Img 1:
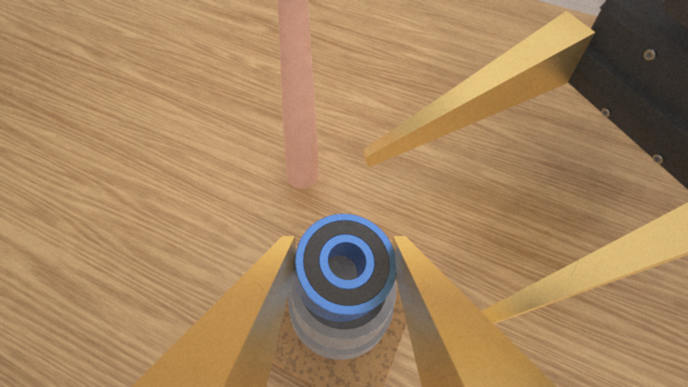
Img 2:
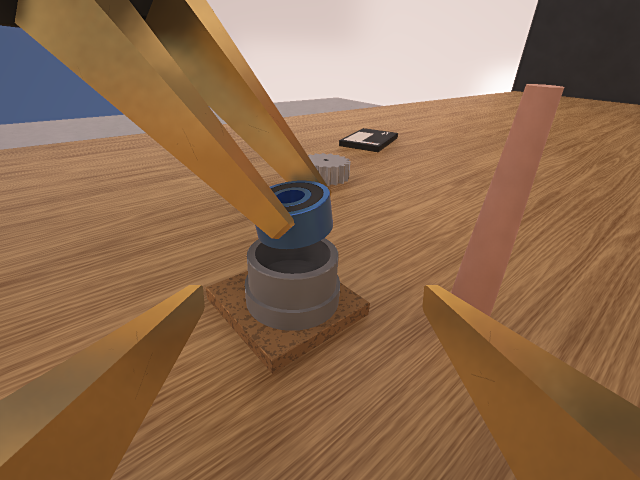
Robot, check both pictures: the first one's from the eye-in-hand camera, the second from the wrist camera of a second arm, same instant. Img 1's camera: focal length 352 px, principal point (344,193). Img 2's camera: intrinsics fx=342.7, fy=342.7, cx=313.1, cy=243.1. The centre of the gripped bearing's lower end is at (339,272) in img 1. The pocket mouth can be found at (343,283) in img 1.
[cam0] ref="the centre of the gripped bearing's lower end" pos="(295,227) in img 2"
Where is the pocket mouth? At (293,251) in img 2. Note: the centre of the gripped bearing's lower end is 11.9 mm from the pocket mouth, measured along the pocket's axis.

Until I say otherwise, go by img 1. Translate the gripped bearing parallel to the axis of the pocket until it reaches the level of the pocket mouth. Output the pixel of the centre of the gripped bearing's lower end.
(338,284)
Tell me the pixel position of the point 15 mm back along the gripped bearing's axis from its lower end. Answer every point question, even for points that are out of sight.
(346,261)
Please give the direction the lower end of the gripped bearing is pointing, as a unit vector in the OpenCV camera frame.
[-0.16, 0.46, 0.87]
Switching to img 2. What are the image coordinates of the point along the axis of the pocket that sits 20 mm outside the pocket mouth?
(293,213)
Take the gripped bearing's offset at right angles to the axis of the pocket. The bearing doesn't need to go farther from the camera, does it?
No, it doesn't.
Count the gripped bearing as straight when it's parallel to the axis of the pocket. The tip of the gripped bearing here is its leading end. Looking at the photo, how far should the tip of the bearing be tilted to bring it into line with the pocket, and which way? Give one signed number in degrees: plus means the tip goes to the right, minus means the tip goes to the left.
-9.2°
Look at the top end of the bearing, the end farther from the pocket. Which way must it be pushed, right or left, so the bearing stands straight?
Right
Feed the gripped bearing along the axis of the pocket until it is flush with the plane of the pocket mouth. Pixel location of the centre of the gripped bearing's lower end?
(295,249)
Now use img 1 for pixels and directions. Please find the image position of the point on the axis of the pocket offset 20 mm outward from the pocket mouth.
(347,264)
